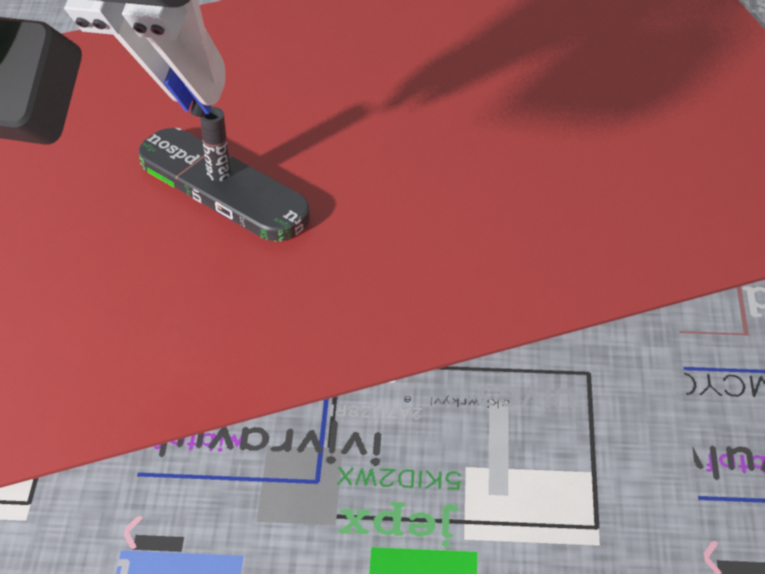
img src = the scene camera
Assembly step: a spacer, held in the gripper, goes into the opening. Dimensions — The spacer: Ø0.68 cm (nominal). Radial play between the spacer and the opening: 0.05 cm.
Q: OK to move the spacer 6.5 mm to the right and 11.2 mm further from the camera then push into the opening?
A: Not yet. Swing the spacer's back end 20 degrees to the left and 18 degrees nearer to the camera, pivoting on its tip. Then make that move, and guide it straight in.
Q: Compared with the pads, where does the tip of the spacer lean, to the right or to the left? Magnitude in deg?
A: Can't tell exactly from this view: probably between 22 degrees left and 6 degrees right. A closer look or another angle would help.
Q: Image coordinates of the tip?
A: (197, 114)
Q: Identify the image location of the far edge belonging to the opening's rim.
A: (211, 109)
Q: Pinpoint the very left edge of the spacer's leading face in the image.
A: (189, 112)
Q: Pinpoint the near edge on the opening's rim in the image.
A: (212, 119)
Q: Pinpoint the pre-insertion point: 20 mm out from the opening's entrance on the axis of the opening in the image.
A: (207, 79)
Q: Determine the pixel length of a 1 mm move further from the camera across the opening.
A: 1.4
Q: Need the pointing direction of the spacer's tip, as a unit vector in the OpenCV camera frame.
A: [-0.27, 0.87, 0.42]
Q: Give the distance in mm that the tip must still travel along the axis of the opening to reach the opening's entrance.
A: 10.3 mm
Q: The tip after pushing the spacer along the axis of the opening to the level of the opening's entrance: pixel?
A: (199, 131)
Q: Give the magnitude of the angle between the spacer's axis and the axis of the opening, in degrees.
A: 26 degrees
